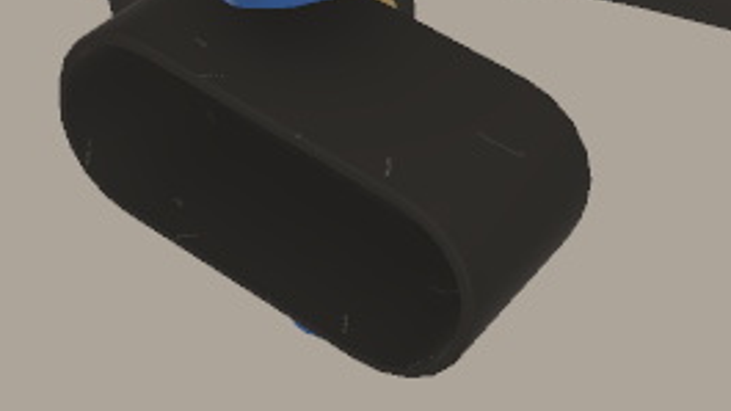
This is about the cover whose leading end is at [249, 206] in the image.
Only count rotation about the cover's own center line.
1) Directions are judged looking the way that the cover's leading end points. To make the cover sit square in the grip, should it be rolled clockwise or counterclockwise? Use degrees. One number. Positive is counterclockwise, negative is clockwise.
-26.5
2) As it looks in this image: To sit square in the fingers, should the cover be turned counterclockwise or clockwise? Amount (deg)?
26.5° counterclockwise
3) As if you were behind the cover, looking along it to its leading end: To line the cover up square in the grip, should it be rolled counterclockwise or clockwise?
Clockwise
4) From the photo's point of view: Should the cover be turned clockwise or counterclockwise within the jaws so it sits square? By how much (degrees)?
26.5° counterclockwise
